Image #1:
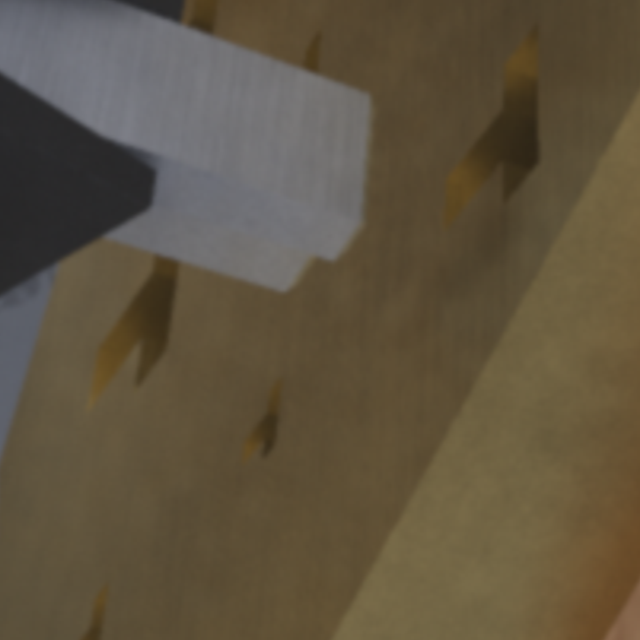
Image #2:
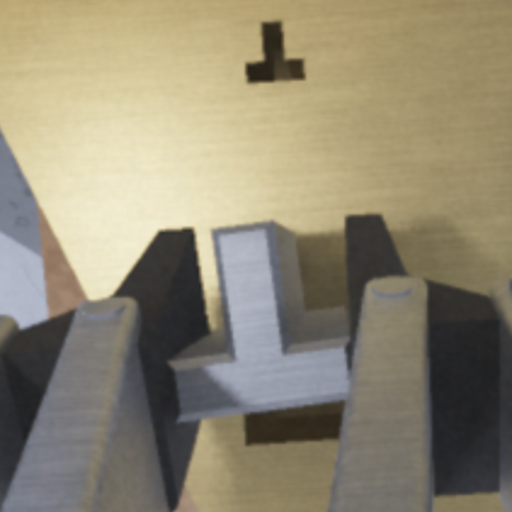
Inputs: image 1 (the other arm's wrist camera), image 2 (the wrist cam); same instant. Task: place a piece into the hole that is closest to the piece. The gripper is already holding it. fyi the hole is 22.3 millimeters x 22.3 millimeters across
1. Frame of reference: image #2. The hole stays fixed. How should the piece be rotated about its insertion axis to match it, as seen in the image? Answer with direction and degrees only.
clockwise 4 degrees
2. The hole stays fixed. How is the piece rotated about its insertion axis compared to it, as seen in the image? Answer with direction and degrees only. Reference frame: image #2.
counterclockwise 4 degrees
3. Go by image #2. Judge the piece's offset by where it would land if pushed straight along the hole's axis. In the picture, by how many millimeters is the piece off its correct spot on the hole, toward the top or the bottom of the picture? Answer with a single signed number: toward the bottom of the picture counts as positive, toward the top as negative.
-17.9 mm
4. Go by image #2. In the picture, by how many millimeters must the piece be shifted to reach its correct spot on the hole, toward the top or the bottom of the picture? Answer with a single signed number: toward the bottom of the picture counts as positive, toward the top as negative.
+17.9 mm
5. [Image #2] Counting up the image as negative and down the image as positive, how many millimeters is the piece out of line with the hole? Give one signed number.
-17.9 mm
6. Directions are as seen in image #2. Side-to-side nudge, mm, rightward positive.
2.2 mm
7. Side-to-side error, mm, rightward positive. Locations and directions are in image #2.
-2.2 mm
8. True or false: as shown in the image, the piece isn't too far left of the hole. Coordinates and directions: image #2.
False
